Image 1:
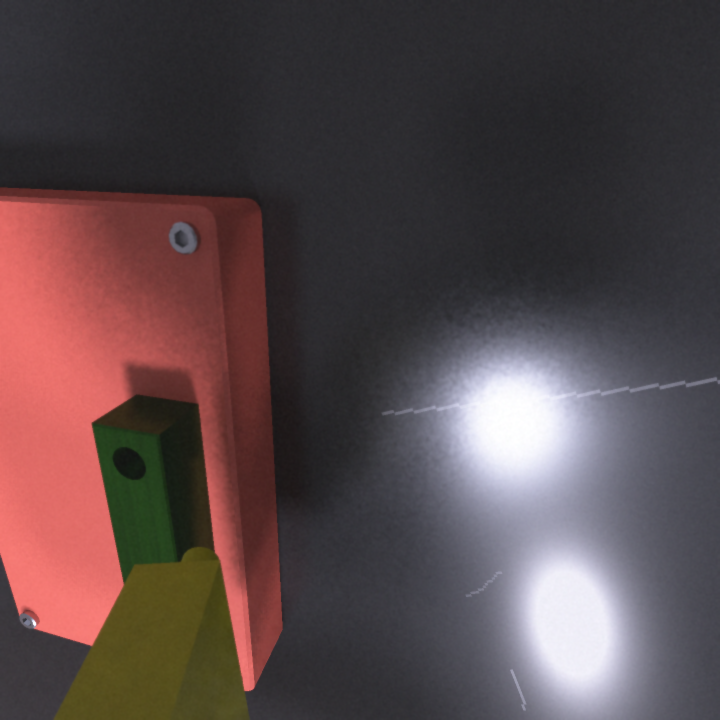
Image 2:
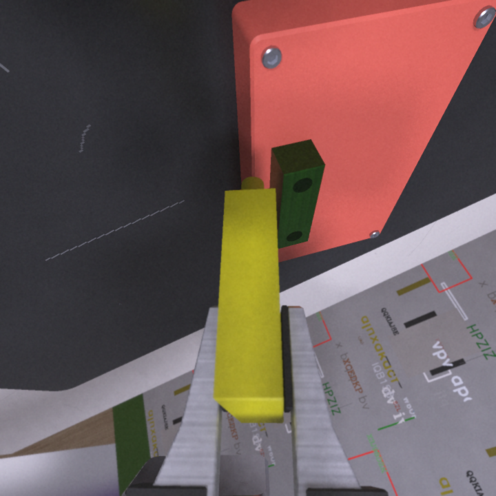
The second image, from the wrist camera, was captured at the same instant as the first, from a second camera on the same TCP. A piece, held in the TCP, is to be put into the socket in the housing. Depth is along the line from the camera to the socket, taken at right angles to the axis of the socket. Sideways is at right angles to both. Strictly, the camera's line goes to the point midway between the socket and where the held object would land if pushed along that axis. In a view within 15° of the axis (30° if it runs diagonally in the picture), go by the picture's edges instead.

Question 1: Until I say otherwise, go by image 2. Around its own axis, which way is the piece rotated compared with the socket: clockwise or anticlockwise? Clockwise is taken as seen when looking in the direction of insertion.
anticlockwise
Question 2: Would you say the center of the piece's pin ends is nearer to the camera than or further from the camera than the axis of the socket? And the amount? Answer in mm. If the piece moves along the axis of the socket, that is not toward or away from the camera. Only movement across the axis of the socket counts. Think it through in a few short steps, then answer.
Image 2: tip at (256, 214), socket at (298, 213)
Image 1: tip at (215, 625), socket at (141, 531)
Let g be the gap along the axis, d the offset away from image 2's camera, and s the offset to the right in image 2
s ≈ -13.9 mm
In image 2 it looks -5.7 mm out along the axis: 0.84 g + 0.54 d + 0.03 s = -5.7
In image 1 it looks 22.7 mm across the axis (right is positive): -0.85 d - 0.53 s = 22.7
Solving: g = 5.3 mm, d = -18.0 mm
Final answer: 18.0 mm nearer
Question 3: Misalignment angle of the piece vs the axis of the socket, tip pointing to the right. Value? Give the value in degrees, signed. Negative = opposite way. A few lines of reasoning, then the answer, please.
Tip at (256, 214)
50 mm back along its center line: (256, 366)
If it were straight, that would be at (311, 358)
The difference has a component of 52.5 px to the left
At about 3.73 px/mm, that's 52.5 / 3.73 = 14.1 mm
Its back end leans asin(14.1 / 50) = 16° that way, so its tip points to the right
Final answer: 16
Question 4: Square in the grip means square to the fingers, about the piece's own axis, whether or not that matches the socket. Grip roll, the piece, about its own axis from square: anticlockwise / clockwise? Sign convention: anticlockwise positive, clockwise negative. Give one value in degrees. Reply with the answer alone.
4
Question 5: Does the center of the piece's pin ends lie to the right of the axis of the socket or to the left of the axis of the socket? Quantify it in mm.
13.9 mm left
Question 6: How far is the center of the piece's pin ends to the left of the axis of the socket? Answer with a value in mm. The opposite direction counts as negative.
13.9
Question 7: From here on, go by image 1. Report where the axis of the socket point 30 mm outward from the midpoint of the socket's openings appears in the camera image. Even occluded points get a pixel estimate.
(9, 664)
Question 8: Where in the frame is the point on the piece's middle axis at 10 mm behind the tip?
(201, 673)
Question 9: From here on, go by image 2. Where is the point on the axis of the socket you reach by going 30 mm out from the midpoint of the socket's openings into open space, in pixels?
(329, 280)
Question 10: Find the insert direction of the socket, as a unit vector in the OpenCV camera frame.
[-0.28, -0.82, 0.51]
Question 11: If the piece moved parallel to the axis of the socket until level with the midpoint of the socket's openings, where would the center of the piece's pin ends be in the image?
(251, 202)
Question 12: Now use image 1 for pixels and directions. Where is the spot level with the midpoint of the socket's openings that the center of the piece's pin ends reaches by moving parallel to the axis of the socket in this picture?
(229, 603)
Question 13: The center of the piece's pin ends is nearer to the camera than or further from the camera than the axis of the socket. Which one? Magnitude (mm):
0.5 mm further
